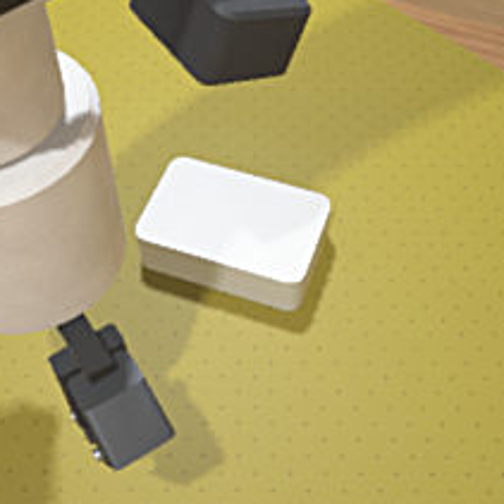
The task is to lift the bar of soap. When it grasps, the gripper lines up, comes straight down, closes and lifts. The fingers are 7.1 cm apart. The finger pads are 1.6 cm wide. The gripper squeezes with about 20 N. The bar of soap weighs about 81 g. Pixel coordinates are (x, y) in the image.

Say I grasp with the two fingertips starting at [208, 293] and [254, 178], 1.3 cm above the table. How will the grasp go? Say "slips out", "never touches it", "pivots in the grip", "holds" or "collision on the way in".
holds
